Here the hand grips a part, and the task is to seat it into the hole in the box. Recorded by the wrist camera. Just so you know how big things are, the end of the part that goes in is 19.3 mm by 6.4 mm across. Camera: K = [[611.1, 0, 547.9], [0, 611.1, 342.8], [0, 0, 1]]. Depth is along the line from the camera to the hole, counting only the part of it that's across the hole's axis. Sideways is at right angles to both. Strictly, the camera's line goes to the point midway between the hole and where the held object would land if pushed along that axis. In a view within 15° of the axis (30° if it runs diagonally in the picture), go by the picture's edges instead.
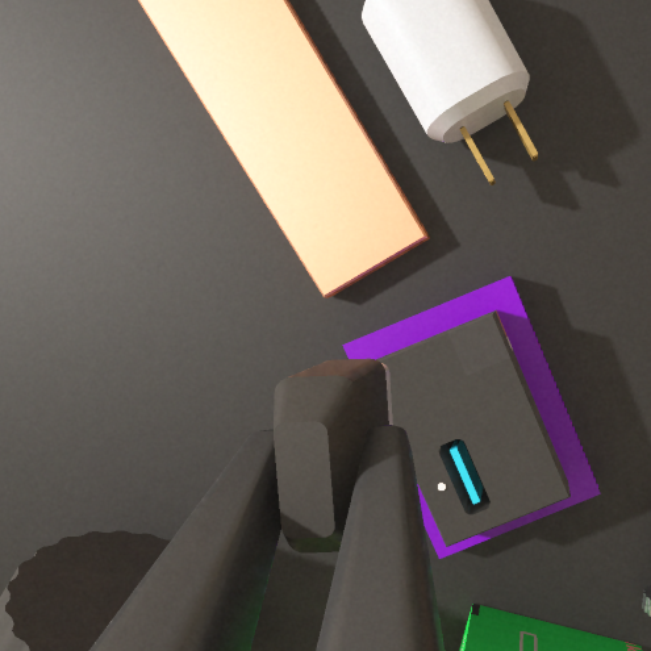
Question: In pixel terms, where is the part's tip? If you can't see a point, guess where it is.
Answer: x=374, y=416

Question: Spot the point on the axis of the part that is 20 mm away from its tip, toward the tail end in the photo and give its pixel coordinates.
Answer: x=340, y=448

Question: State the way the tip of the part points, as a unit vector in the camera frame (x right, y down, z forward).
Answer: [-0.03, -0.11, 0.99]

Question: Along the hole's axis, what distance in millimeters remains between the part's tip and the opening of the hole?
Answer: 43.9 mm

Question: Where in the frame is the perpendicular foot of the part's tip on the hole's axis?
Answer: x=438, y=555

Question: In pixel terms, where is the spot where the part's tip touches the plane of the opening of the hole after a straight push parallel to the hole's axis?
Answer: x=419, y=376

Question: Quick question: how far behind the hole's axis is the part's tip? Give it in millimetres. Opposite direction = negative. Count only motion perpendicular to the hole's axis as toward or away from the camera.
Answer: -16.9

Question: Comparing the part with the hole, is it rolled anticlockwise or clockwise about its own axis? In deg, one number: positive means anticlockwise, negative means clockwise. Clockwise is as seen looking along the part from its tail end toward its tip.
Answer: -20

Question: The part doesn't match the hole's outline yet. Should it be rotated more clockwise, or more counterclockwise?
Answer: It should be rotated more counterclockwise.

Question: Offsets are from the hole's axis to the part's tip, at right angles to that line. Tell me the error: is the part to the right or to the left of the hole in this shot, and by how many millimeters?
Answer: To the left, 22.7 millimeters

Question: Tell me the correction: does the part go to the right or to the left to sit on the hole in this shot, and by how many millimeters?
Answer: To the right, 22.7 millimeters
